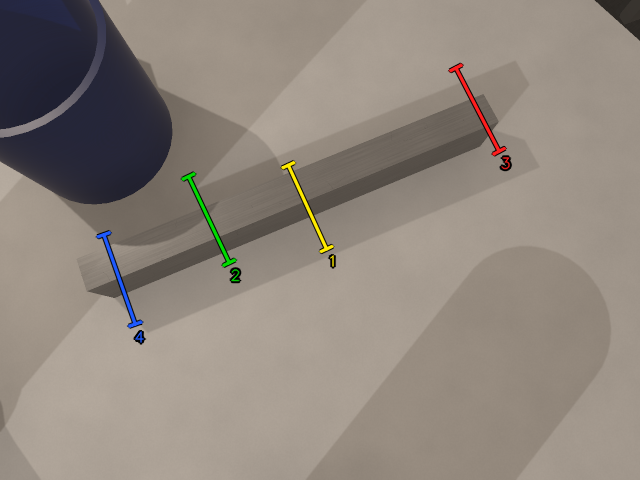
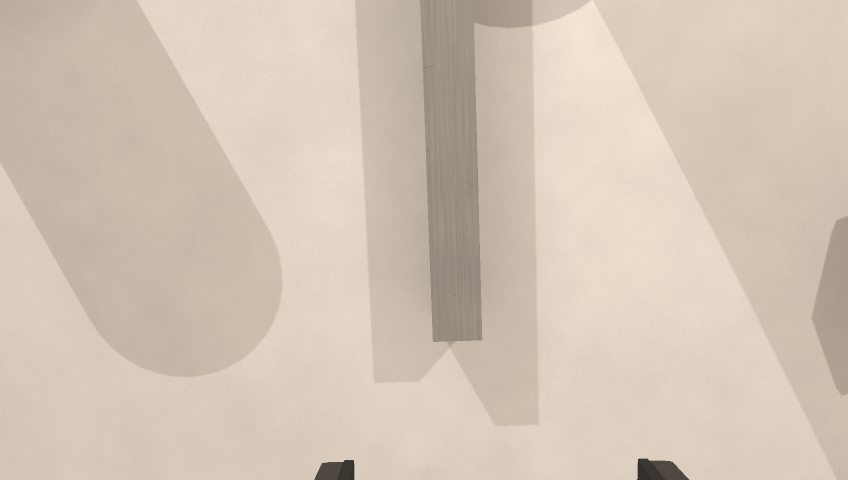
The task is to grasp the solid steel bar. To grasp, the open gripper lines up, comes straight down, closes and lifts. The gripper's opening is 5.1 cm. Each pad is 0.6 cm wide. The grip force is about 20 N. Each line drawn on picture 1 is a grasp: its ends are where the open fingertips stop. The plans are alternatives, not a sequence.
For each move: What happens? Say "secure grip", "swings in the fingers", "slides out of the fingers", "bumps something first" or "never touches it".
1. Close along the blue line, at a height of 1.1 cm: swings in the fingers
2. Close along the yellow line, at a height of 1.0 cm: secure grip
